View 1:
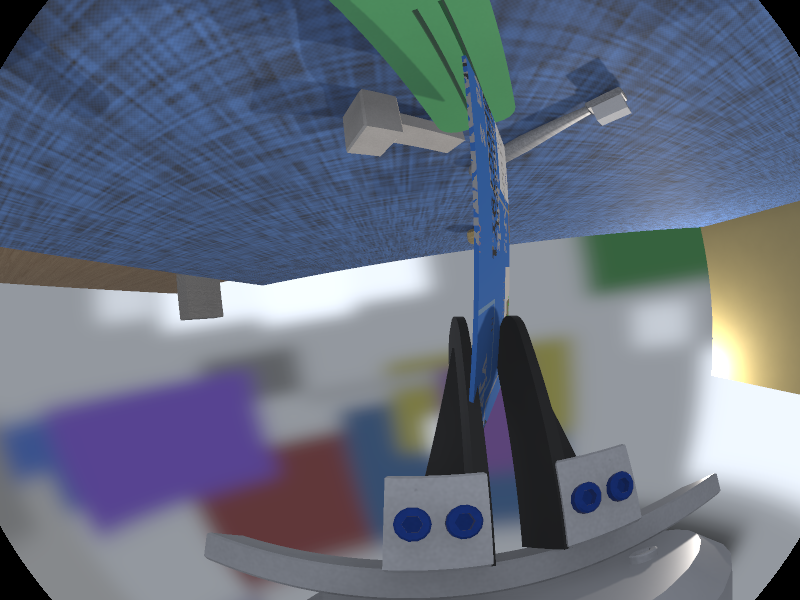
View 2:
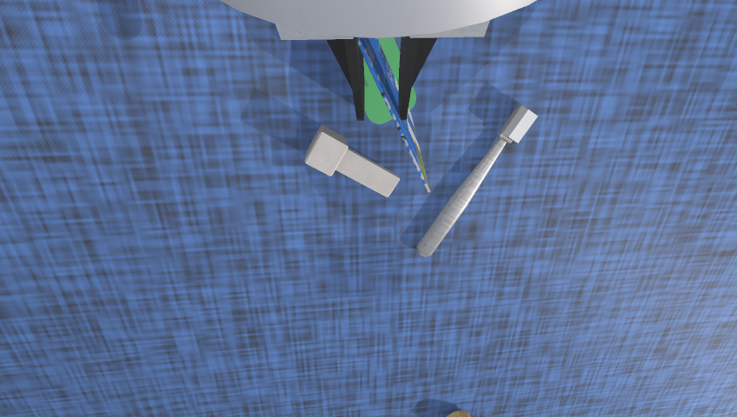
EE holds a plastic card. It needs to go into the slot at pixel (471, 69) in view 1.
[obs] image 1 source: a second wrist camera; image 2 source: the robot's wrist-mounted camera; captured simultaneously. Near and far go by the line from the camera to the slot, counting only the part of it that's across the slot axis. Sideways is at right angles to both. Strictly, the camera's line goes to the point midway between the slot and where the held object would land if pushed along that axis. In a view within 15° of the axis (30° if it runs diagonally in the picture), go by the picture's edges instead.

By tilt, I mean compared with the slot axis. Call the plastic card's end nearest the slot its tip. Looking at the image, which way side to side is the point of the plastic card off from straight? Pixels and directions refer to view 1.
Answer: Right

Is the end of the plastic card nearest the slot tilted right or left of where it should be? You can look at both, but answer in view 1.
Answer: right

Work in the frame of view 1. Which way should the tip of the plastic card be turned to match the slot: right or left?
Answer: Left

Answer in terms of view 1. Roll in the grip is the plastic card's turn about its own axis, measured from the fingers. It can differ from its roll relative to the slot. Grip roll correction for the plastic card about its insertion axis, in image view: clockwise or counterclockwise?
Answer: clockwise

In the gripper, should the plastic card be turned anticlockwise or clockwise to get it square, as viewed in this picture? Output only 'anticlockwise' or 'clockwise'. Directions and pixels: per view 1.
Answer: clockwise

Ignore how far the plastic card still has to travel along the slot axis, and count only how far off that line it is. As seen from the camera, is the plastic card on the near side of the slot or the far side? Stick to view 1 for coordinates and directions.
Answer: far

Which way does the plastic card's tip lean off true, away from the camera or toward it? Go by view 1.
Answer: Toward

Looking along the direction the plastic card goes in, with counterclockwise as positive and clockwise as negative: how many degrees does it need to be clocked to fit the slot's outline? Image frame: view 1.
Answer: -2°

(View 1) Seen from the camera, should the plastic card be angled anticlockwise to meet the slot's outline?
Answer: No

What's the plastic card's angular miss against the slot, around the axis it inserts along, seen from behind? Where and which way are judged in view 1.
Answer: 2 degrees counterclockwise
